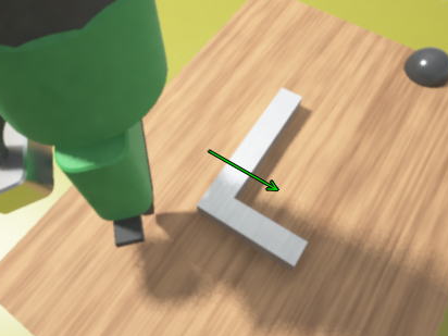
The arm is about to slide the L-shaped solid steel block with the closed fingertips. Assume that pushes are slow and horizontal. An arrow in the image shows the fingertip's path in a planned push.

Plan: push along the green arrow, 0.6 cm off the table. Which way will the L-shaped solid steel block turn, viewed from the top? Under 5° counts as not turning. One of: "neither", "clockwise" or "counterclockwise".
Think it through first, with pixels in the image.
The push goes from (209, 151) to (276, 189).
In the image, it goes mostly right.
The center of mass is at (255, 176).
The push's line passes through the center of mass.
Pushing right, through the center of mass, slides it with almost no turn.
Answer: neither
